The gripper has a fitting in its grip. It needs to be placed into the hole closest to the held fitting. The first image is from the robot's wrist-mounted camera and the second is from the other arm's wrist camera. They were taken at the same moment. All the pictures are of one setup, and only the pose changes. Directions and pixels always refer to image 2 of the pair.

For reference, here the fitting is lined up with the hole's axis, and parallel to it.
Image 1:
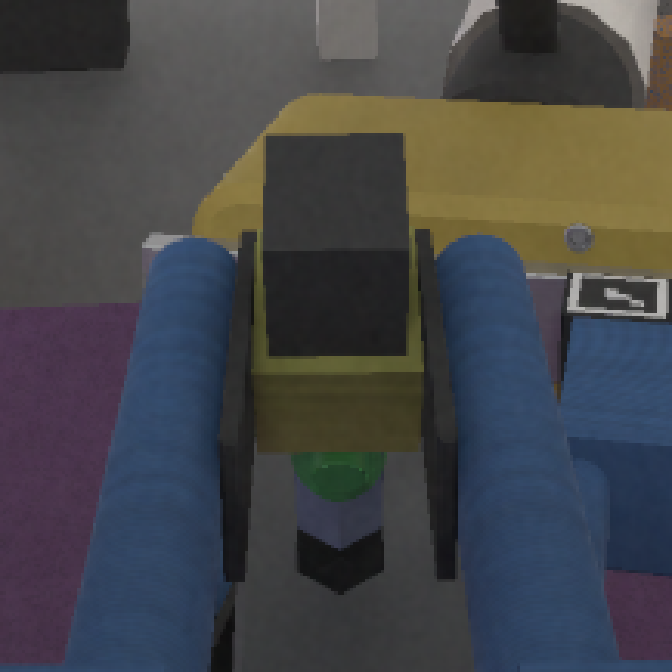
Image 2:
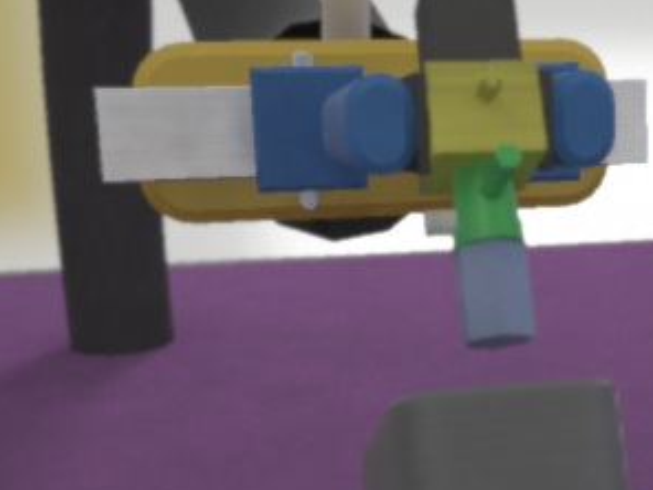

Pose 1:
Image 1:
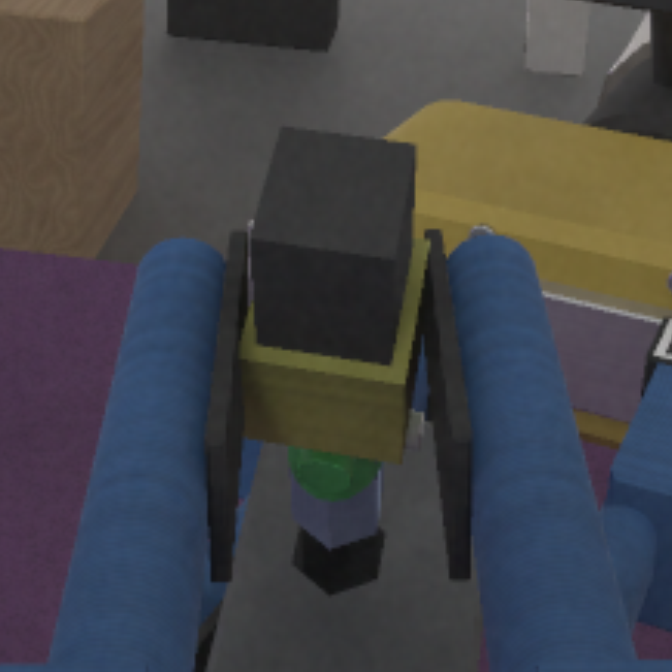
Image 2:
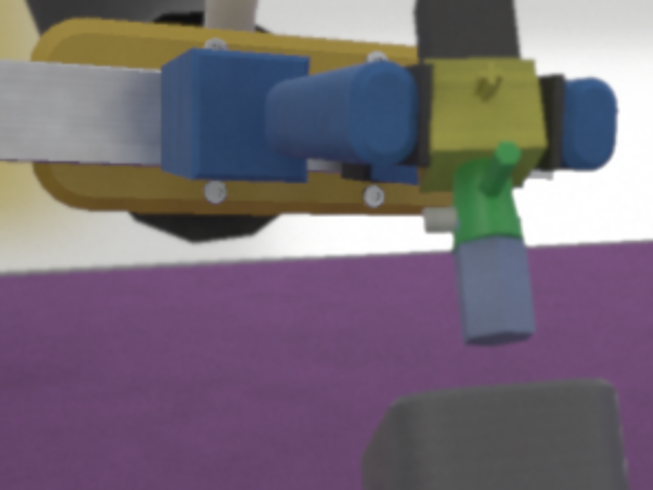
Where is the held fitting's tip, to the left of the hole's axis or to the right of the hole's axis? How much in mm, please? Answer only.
0.0 mm
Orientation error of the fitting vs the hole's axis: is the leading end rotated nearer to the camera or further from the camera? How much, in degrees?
0°
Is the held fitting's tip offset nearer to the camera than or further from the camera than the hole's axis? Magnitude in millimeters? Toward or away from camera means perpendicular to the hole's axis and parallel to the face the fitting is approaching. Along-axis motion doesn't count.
0.0 mm
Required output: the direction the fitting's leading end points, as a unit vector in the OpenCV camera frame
[0.11, 0.97, -0.22]

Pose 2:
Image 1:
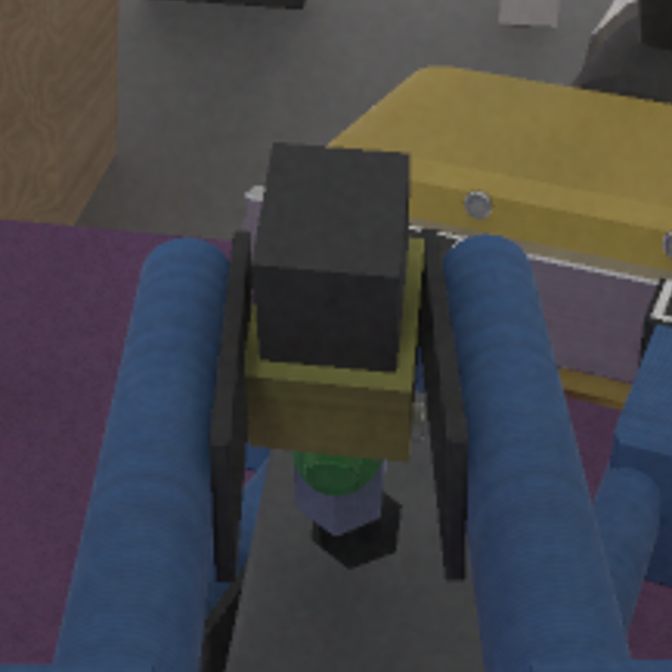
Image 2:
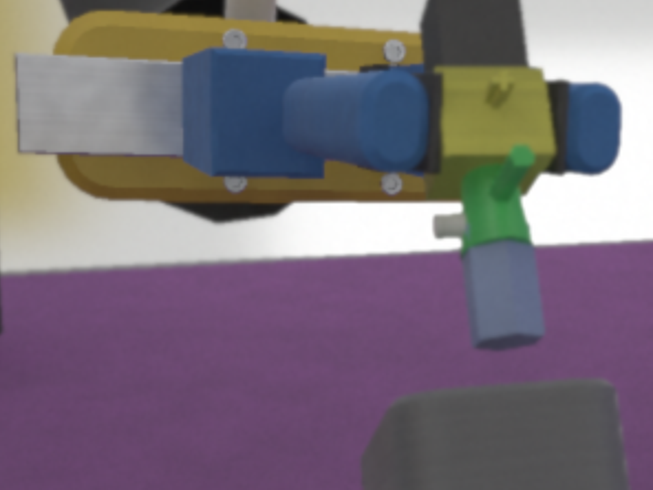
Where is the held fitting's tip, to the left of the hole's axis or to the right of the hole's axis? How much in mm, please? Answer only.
1.1 mm right
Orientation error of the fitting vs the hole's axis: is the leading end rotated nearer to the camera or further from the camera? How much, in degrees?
2° nearer
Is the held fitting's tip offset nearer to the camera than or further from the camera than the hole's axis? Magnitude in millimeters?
1.4 mm further
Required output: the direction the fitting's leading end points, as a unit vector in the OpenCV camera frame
[0.12, 0.96, -0.25]

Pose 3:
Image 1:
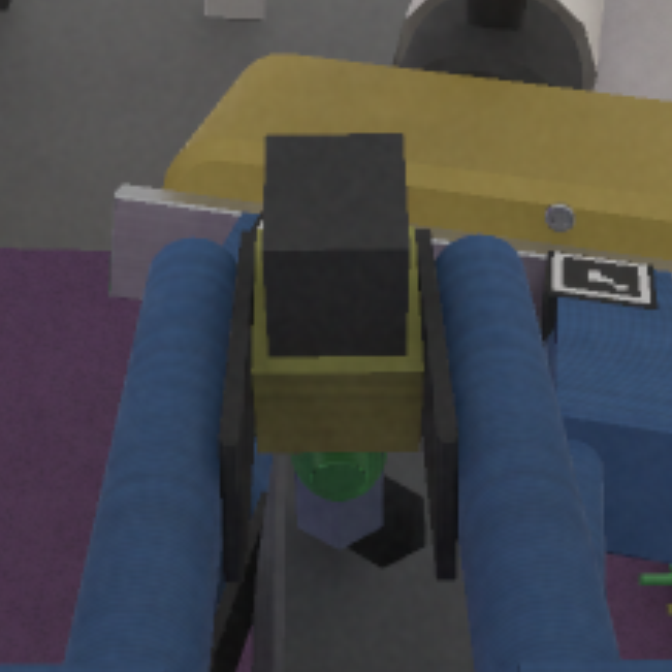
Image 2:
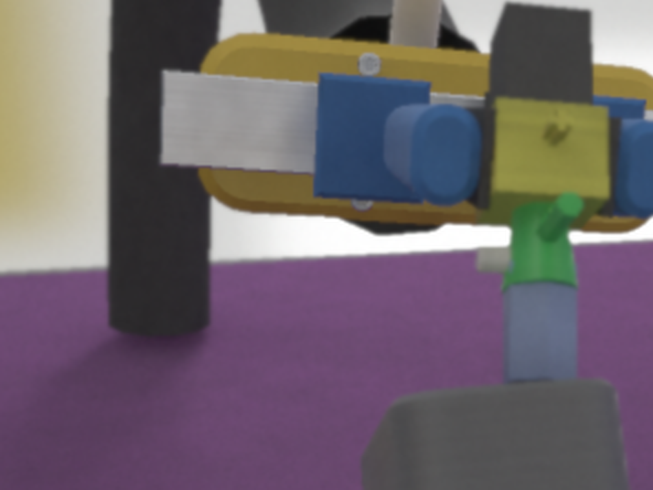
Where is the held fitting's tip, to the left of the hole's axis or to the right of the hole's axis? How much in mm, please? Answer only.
4.2 mm right
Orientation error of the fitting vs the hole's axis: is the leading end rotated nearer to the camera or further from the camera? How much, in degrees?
0°
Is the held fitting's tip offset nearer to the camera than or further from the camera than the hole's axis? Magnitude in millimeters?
0.9 mm further
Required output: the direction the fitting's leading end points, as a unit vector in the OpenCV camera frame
[-0.01, 0.98, -0.22]

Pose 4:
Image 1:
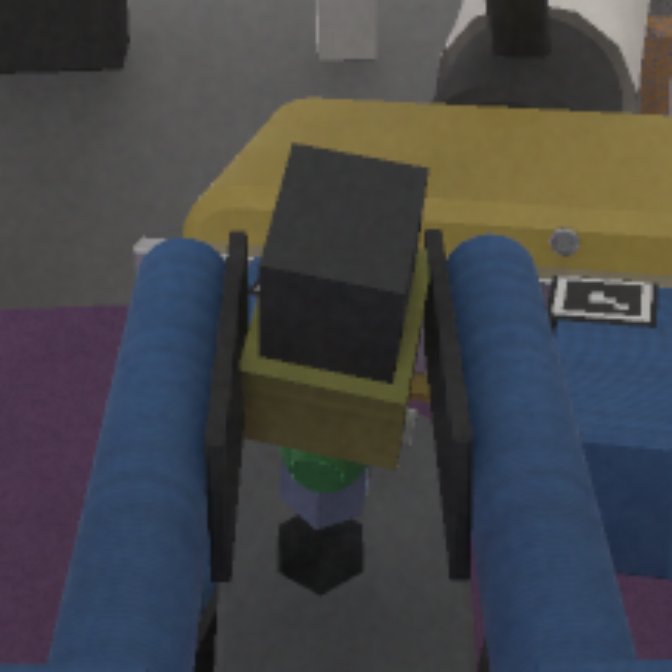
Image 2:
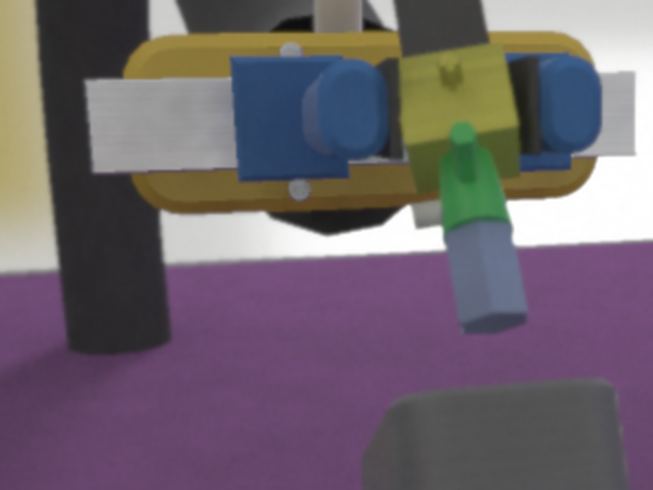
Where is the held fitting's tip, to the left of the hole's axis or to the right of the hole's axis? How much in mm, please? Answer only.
0.4 mm left
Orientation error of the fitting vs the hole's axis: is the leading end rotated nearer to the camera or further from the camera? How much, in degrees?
5° nearer
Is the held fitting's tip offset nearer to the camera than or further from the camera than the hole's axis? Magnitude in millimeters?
1.4 mm nearer
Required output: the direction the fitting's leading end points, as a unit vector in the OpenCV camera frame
[0.17, 0.94, -0.30]

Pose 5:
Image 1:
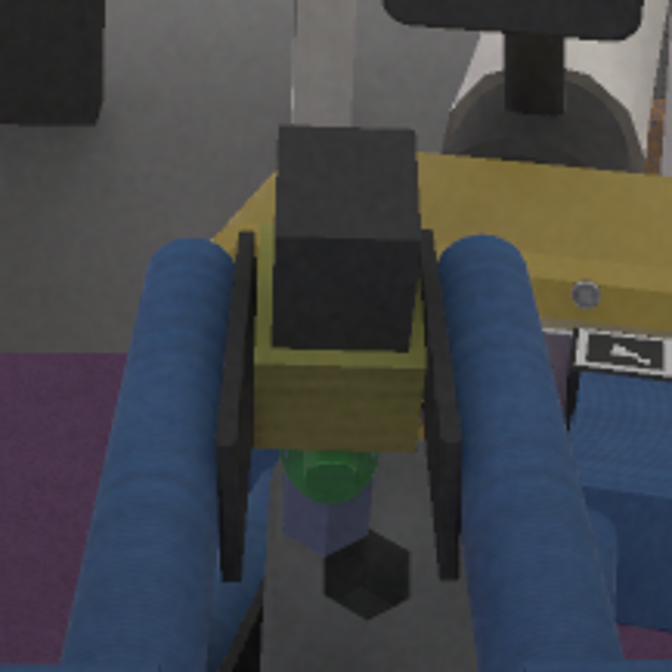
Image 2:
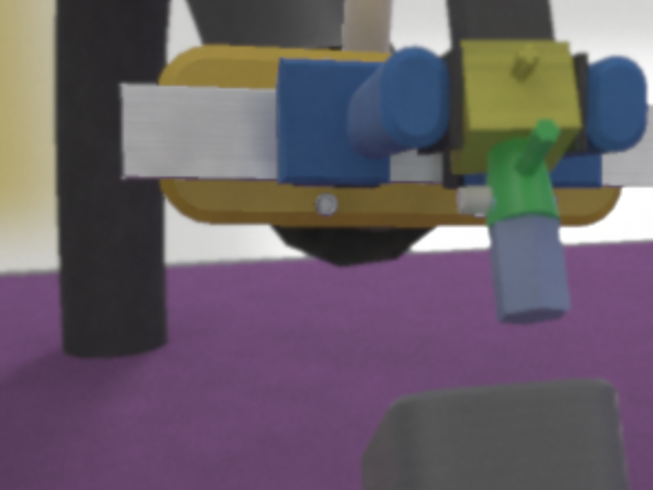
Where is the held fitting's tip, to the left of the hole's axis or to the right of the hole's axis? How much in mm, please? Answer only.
4.4 mm right
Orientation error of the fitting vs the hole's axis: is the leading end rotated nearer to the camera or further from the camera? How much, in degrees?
1° nearer
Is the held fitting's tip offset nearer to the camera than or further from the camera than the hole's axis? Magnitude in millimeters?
1.2 mm further
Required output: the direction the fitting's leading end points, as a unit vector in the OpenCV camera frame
[0.11, 0.97, -0.23]
